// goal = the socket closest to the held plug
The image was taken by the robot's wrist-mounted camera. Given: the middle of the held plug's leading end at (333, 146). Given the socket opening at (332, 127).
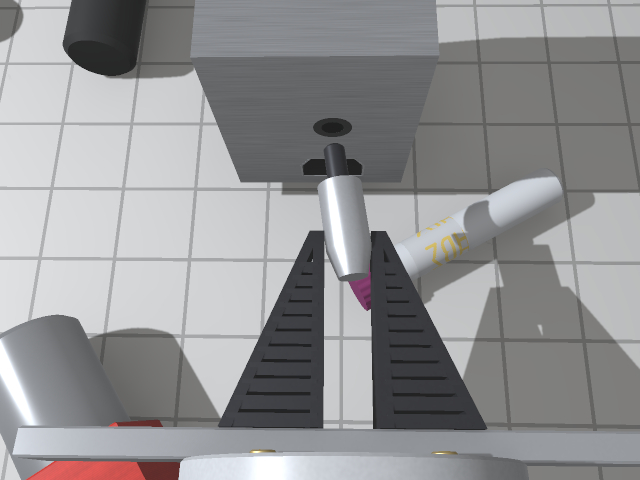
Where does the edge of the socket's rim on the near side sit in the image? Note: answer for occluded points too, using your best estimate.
(332, 122)
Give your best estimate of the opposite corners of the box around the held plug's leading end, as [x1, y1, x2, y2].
[326, 142, 340, 150]
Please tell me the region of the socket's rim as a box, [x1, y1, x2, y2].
[321, 122, 343, 133]
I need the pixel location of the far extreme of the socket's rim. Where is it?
(332, 133)
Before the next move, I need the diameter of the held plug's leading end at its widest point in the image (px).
15 px
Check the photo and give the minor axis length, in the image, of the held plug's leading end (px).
7 px
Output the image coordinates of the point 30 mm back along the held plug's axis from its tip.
(350, 256)
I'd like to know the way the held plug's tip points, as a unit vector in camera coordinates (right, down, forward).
[-0.12, -0.94, 0.32]
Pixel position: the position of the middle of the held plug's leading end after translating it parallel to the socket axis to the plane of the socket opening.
(333, 122)
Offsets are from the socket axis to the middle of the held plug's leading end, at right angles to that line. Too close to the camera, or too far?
Too close.
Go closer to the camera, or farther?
Farther.
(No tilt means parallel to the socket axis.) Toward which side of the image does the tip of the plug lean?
Left
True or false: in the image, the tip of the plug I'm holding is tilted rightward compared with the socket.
False
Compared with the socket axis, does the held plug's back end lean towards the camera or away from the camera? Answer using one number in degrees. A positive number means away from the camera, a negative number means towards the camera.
-2
